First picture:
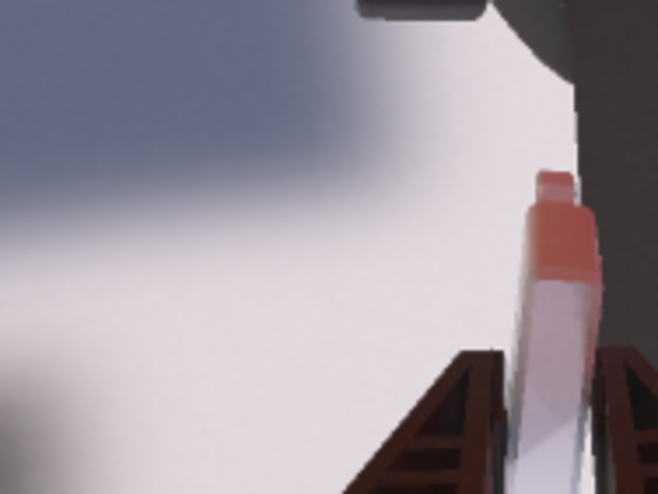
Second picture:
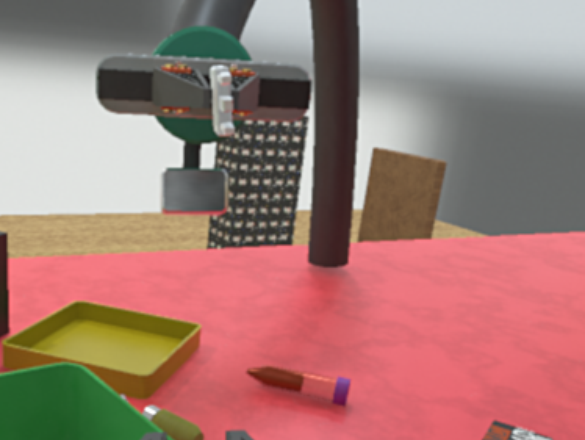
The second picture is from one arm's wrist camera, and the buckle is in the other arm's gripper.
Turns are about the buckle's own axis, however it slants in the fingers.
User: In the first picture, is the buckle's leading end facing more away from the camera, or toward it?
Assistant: Away
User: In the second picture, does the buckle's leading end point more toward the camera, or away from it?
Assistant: Toward
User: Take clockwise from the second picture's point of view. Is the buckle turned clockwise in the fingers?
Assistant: No
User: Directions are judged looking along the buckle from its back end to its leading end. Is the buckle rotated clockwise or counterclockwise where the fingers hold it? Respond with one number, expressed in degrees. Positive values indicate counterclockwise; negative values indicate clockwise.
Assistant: -7.0
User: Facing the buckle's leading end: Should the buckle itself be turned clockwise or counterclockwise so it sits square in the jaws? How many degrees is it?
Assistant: 7.0° clockwise
